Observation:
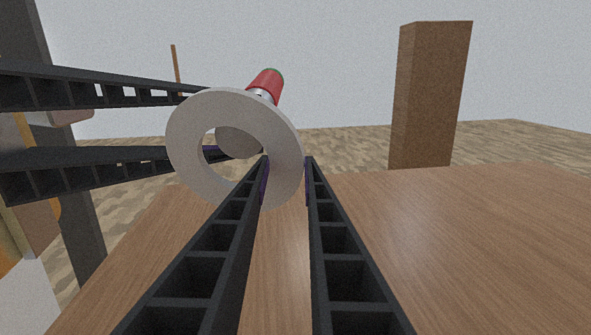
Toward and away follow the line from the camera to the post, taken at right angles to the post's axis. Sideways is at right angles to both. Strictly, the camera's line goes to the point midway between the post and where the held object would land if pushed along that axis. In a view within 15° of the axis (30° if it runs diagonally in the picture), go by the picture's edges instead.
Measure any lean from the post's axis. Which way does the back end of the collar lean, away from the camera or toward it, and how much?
Away from the camera, 12 degrees.
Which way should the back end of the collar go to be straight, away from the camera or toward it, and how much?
Toward the camera, 12 degrees.
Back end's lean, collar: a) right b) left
b
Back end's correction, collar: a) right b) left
a
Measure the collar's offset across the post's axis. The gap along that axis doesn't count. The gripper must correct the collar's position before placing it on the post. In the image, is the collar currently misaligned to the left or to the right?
To the right
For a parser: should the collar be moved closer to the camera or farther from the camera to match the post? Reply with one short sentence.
It should be moved closer to the camera.
